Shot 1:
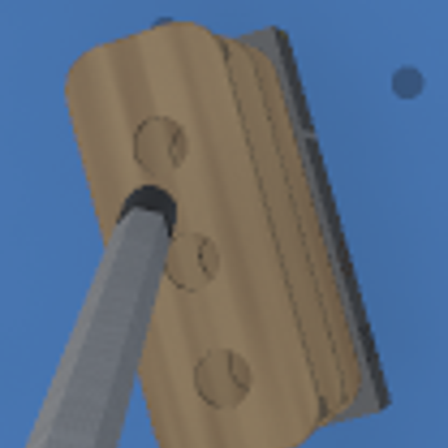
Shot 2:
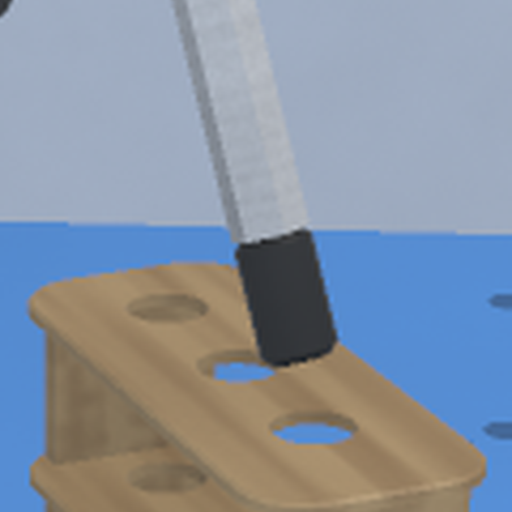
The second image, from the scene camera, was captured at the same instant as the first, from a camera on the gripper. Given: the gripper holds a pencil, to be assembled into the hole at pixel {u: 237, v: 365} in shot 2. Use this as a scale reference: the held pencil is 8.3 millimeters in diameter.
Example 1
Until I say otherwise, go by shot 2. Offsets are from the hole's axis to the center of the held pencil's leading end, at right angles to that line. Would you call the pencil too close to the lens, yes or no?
Yes

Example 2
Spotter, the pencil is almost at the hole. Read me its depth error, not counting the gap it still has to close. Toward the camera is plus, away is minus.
+6.8 mm

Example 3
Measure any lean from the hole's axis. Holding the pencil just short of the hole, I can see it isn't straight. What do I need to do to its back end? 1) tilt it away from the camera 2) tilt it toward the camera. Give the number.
2

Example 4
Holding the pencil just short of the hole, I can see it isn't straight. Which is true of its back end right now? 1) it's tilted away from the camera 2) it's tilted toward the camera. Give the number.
1

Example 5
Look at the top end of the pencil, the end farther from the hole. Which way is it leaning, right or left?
Left

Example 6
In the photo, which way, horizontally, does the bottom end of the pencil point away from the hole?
Right

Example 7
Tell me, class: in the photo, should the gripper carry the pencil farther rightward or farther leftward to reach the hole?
It should carry it farther leftward.

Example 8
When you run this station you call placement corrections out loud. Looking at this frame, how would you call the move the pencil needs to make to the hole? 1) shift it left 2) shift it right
1
